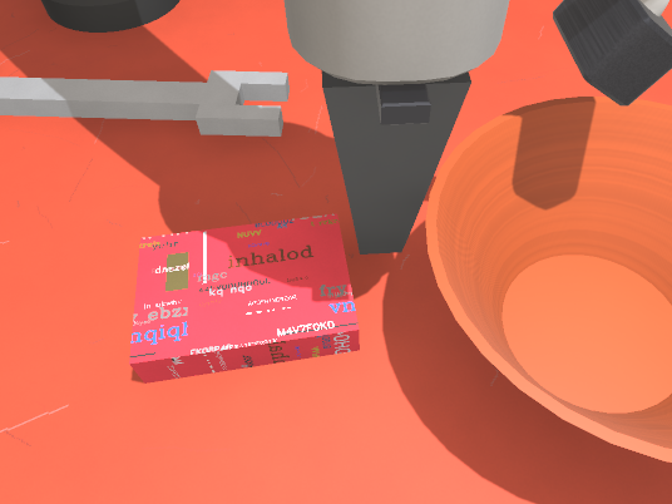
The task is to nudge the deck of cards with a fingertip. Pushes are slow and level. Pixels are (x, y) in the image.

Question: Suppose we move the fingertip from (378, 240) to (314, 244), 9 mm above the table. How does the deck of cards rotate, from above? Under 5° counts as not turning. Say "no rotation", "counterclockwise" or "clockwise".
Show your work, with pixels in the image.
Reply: In the image, it goes mostly left.
The center of mass is at (247, 292).
The push's line passes above the center of mass.
Pushing left, above the center of mass, turns it counterclockwise.
Answer: counterclockwise
